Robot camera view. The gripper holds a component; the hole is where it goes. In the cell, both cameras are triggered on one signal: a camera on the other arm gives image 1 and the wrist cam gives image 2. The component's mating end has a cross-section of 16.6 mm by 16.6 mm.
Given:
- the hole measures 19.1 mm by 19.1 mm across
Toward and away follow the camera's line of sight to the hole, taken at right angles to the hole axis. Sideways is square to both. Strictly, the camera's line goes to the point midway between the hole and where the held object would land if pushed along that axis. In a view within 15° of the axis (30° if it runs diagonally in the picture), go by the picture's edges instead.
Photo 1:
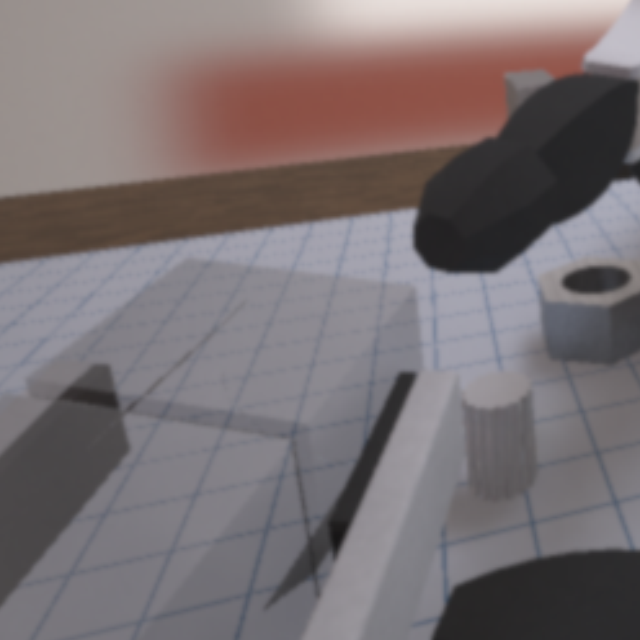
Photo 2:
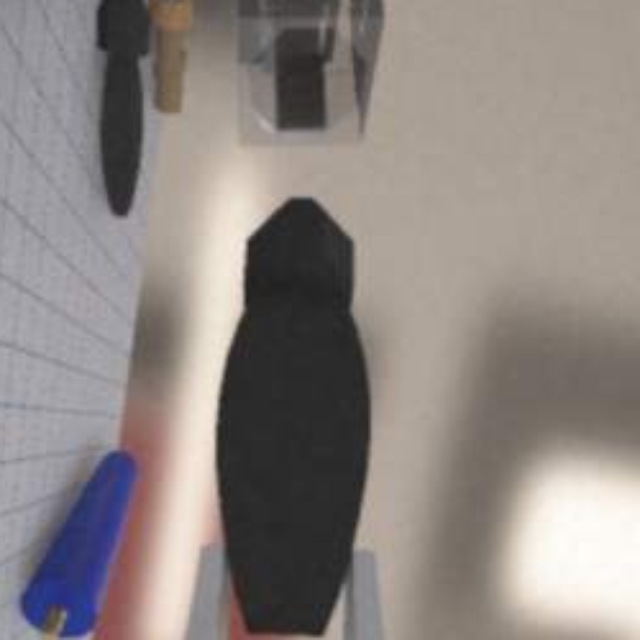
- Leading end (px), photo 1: (438, 243)
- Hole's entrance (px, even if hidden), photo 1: (313, 375)
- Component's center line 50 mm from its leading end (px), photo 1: (588, 129)
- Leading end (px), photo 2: (300, 218)
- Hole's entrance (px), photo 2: (305, 87)
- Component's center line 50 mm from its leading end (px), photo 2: (290, 481)
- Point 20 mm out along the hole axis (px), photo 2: (311, 181)
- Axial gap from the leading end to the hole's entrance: 27 mm
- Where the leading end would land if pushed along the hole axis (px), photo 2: (292, 87)
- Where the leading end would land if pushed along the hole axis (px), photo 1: (316, 394)

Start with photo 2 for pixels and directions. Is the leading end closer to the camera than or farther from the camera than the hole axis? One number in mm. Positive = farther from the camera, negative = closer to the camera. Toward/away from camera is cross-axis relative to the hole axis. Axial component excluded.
0

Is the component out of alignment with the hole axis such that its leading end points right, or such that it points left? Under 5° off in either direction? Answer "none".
none

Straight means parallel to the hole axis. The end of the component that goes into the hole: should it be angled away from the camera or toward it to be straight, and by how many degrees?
Toward the camera, 9.2°

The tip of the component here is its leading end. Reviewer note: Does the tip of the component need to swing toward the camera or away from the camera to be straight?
The tip needs to swing 9.2° toward the camera.
